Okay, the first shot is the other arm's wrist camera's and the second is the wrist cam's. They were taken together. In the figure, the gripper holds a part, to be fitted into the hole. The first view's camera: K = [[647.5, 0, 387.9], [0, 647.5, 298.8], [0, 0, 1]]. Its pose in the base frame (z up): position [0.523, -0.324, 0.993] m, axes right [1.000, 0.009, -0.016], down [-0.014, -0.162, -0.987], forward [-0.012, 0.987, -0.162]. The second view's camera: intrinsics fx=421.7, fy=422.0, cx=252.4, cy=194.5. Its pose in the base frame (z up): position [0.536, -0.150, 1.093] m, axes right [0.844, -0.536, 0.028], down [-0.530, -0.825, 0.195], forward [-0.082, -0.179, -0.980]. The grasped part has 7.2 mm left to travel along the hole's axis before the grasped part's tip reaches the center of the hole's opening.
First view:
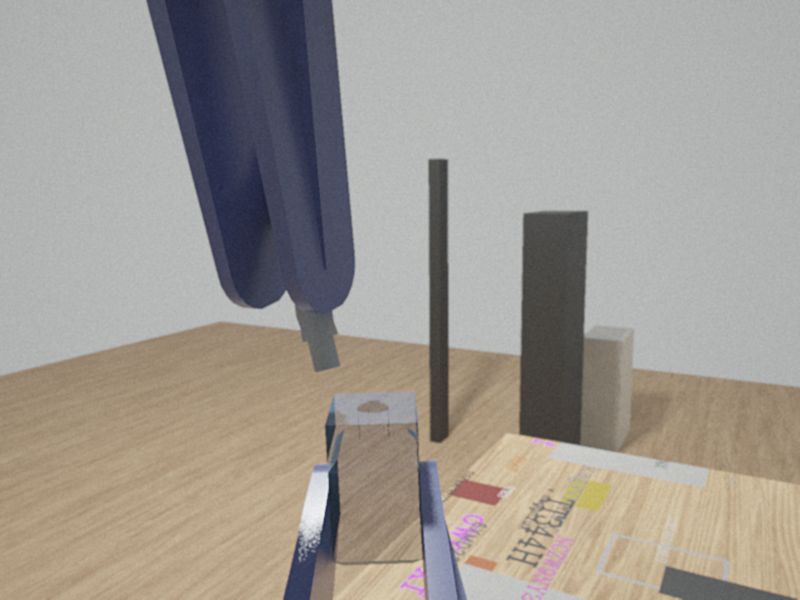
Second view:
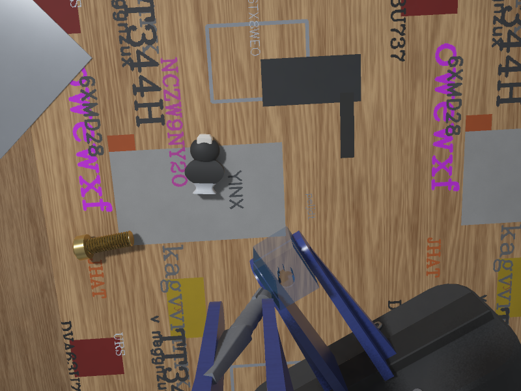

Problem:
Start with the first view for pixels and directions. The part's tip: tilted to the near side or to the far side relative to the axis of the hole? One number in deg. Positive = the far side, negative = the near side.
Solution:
-13

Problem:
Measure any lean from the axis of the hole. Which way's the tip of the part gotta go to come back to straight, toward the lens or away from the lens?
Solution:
Away

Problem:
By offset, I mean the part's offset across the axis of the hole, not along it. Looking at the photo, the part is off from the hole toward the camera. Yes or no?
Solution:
No

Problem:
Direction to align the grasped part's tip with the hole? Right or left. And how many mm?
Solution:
right, 8.1 mm

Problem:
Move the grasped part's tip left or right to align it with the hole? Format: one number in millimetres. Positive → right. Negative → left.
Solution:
8.1

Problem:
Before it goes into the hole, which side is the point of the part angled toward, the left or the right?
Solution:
It's angled toward the right.
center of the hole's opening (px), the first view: (372, 407)
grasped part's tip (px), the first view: (327, 369)
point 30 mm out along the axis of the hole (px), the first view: (365, 247)
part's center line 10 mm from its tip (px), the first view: (315, 317)
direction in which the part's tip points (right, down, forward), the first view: [0.24, 0.97, -0.05]
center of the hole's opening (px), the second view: (286, 279)
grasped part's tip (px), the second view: (264, 296)
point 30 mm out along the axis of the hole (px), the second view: (295, 322)
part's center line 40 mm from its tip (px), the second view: (223, 355)
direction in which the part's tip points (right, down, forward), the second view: [0.28, -0.14, 0.95]
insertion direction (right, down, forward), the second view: [-0.01, -0.21, 0.98]
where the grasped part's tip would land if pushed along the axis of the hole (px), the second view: (263, 287)
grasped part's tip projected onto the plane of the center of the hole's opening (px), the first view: (329, 405)
